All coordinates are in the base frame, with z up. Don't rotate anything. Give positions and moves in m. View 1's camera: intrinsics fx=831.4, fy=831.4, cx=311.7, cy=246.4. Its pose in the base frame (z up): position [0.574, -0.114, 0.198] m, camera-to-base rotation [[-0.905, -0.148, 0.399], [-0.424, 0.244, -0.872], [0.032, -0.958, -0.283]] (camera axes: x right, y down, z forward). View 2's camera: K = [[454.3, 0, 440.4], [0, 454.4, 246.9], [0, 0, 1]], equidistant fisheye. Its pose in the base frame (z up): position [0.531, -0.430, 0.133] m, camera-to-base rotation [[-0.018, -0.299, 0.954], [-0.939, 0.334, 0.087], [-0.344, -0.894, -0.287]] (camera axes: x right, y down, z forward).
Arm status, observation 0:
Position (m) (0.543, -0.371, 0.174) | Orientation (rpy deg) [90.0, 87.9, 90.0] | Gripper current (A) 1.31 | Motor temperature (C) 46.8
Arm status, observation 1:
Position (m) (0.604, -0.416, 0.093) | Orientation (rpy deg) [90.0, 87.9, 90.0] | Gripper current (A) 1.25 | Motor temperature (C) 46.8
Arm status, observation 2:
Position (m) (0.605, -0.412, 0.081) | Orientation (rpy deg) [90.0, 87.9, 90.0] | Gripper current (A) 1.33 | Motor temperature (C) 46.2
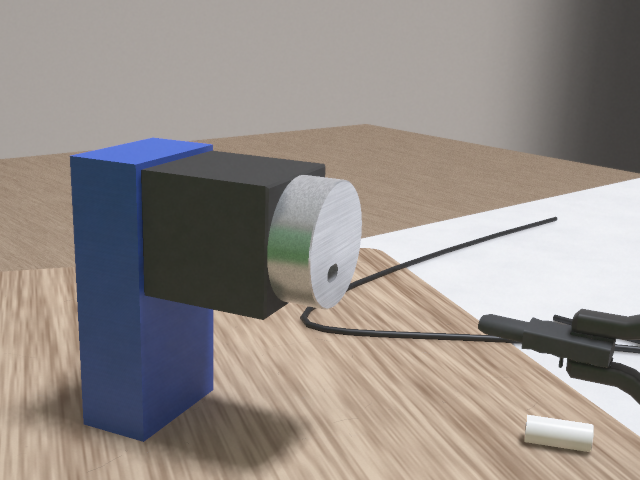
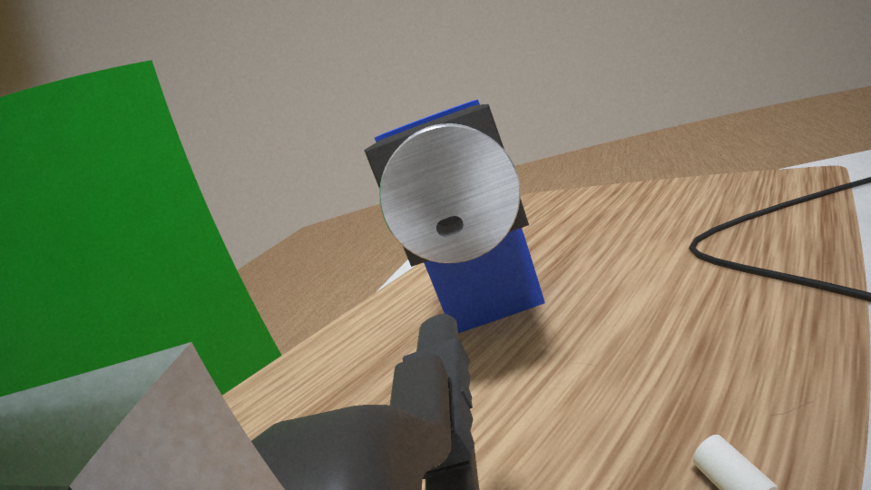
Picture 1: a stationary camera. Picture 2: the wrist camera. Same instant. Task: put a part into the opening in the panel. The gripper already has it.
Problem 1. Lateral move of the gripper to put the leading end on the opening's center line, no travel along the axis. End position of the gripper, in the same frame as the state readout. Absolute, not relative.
(0.605, -0.420, 0.087)
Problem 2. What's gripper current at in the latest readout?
1.33 A
